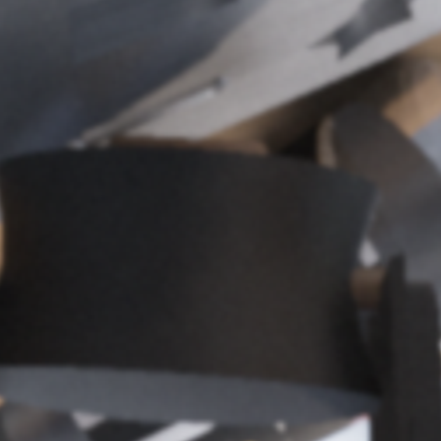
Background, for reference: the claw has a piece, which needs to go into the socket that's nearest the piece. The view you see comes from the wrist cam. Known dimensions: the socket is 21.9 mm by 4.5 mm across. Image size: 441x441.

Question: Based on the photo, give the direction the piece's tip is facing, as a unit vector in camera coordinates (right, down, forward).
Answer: [0.05, -0.77, 0.64]
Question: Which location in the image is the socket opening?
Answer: (152, 113)
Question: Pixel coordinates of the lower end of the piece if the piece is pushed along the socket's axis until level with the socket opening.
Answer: (164, 99)
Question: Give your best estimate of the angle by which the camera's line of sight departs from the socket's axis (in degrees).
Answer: 70
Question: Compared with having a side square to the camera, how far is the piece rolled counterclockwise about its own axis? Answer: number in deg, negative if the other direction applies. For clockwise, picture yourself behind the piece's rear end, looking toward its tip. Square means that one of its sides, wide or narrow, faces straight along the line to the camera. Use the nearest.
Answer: 4
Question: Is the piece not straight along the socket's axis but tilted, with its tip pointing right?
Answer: Yes
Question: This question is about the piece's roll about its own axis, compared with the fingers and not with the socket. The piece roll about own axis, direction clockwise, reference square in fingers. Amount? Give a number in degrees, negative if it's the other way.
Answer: 0
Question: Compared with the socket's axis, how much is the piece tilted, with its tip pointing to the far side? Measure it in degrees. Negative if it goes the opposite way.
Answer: 18
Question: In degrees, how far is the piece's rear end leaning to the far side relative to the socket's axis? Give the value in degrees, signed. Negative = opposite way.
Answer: -18
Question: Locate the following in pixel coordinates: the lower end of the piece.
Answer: (187, 144)
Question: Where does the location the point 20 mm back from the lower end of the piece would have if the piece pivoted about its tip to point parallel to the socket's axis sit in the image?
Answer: (257, 280)
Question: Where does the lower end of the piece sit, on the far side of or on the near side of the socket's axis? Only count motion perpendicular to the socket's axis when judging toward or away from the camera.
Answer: Near side
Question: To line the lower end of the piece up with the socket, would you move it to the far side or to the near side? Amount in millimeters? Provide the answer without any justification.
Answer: 2.8 mm to the far side
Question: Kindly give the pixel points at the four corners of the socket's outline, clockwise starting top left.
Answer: (78, 137), (224, 76), (221, 90), (80, 149)
